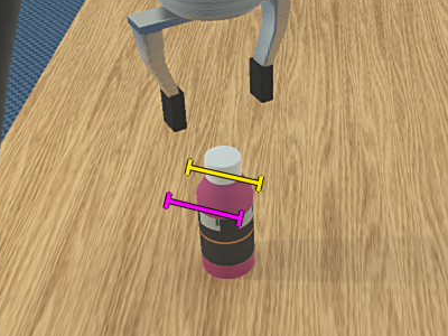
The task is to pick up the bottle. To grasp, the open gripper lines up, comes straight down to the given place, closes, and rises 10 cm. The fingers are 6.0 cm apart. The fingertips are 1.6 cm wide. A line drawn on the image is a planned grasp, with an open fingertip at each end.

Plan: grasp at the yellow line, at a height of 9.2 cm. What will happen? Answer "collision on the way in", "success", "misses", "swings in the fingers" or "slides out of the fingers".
success
